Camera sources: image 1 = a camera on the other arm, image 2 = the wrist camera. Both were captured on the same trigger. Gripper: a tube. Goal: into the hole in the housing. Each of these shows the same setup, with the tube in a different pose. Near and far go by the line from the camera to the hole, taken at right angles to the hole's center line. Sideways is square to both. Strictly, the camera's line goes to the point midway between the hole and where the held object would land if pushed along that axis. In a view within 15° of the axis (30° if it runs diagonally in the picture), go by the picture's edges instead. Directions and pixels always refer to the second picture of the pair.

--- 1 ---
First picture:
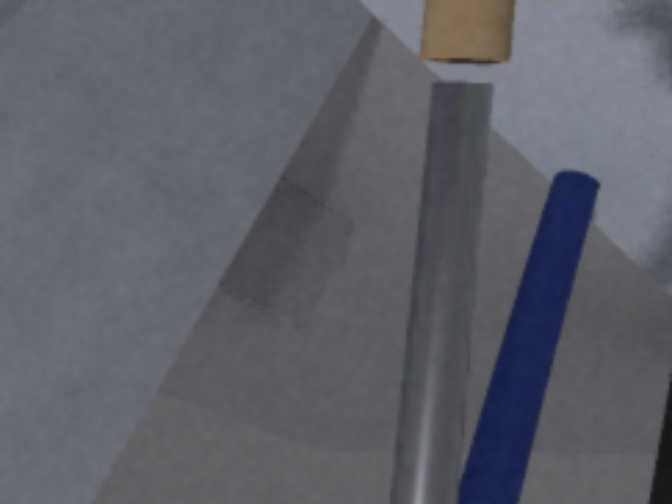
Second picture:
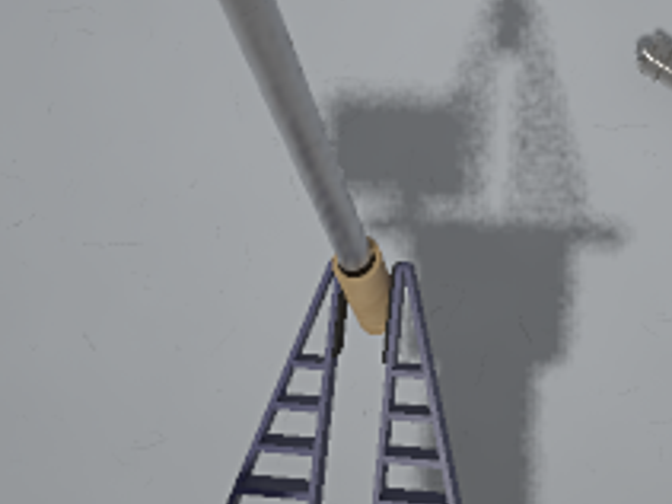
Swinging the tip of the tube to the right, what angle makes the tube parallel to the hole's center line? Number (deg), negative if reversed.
0

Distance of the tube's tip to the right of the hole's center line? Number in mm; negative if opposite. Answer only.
0.0

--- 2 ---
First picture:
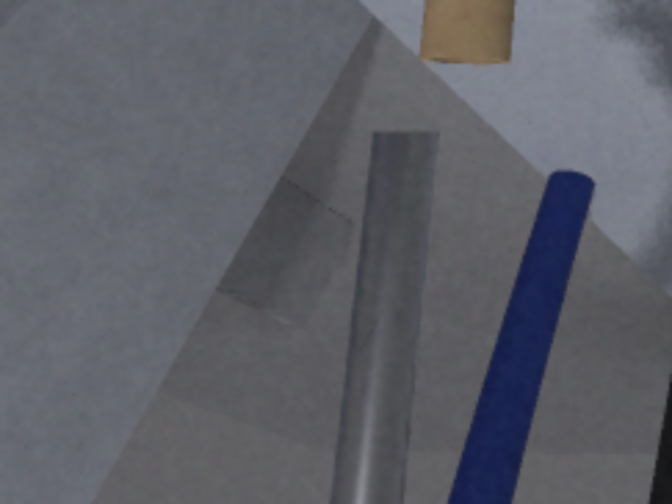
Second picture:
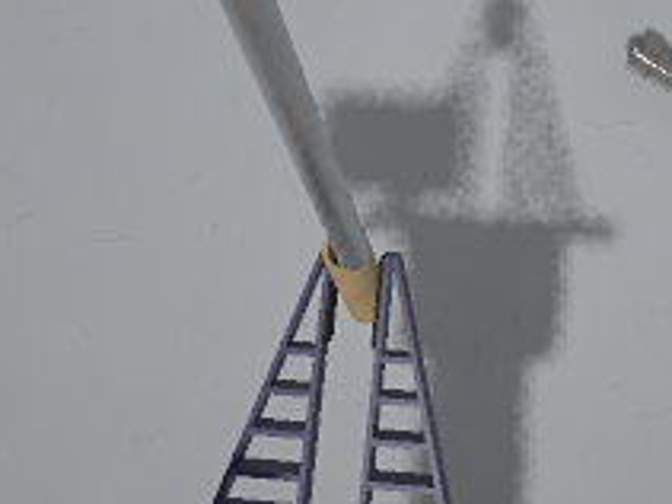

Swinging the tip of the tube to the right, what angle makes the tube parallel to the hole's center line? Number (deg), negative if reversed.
0

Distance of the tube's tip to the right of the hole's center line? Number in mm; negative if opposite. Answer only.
1.3

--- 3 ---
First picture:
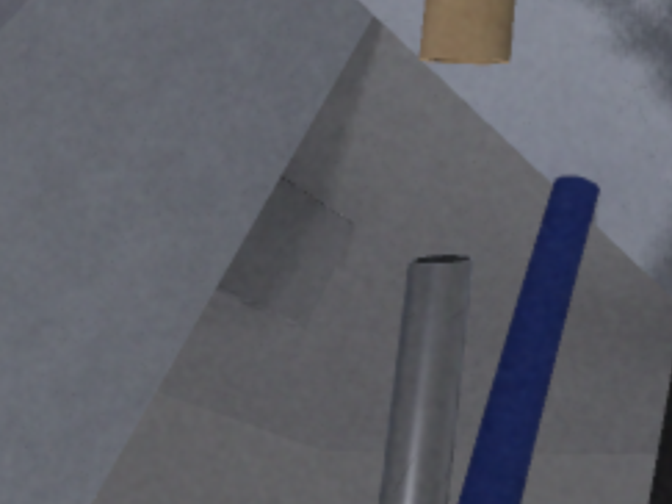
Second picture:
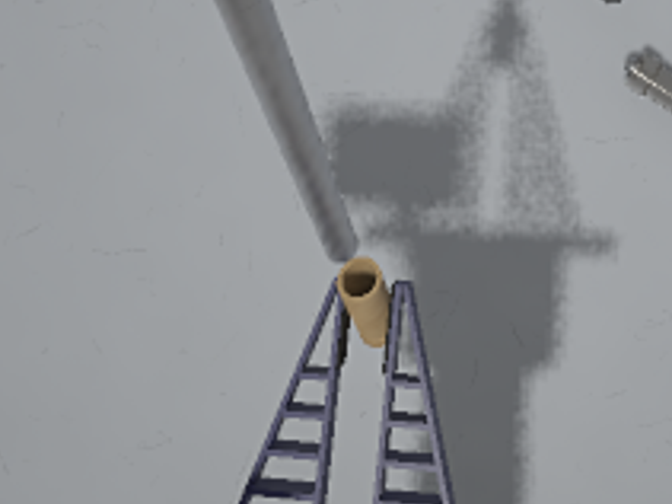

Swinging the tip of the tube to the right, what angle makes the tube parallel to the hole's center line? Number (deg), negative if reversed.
1

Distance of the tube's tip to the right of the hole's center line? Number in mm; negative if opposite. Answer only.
-0.8

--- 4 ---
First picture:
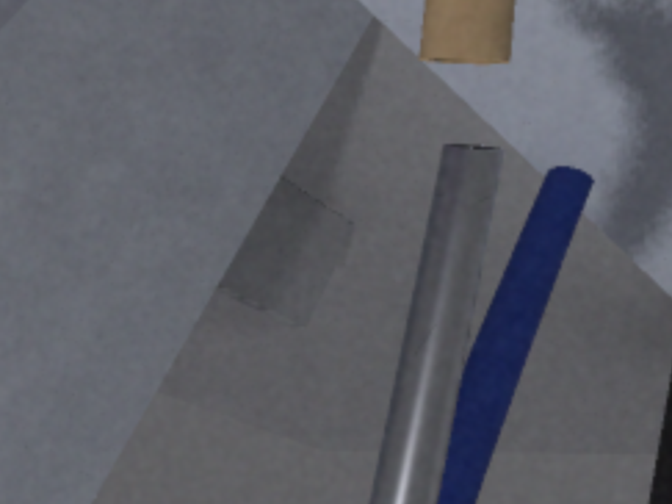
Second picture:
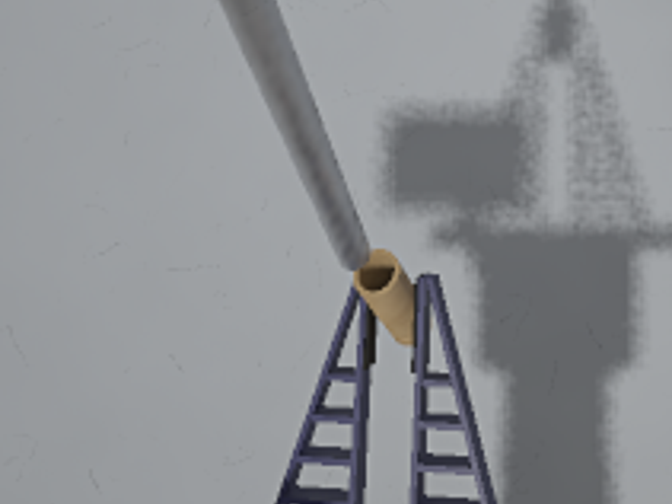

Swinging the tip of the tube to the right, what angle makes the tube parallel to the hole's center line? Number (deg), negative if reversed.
7

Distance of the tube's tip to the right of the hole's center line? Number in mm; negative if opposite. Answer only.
-2.2

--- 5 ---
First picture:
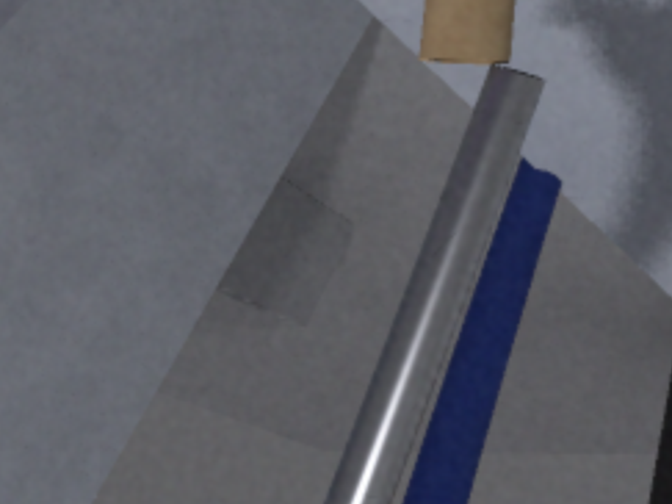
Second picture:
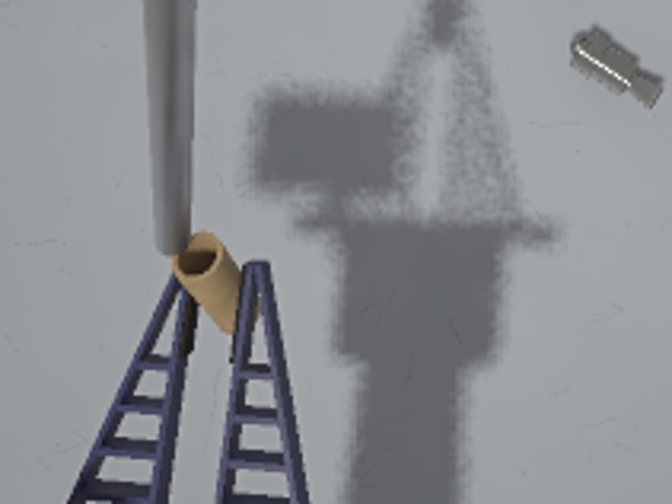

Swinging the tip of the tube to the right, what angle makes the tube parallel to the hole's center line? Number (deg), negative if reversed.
17

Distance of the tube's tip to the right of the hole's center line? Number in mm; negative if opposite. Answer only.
-6.0

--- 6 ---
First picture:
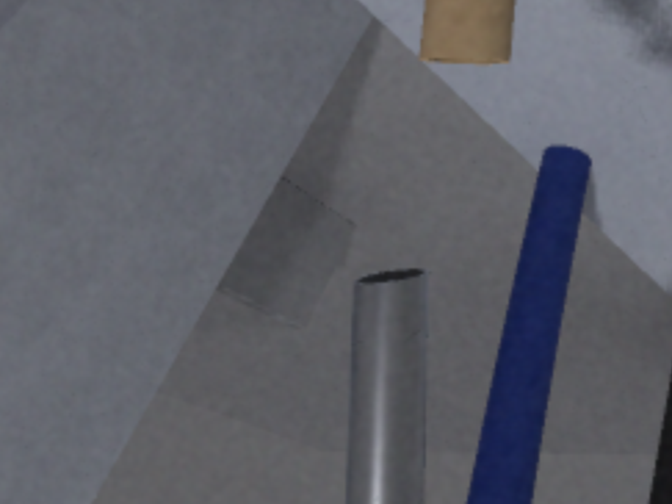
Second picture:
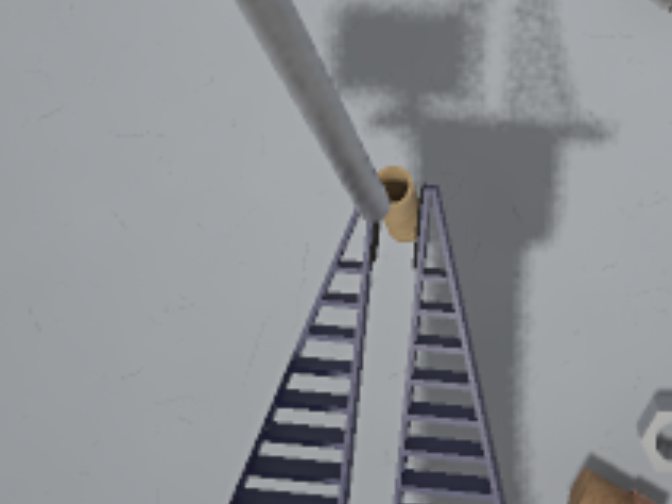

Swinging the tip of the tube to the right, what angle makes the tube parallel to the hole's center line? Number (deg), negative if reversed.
-1

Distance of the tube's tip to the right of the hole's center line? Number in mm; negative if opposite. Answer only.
-5.8
